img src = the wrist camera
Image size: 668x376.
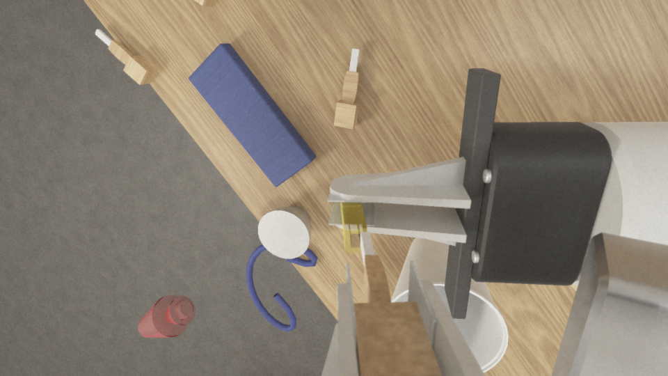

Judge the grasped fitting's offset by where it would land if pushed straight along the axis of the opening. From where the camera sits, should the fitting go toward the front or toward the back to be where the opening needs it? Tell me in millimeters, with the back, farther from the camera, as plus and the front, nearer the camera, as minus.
+4.7 mm
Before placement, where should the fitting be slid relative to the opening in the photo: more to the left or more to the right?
It should be slid more to the left.
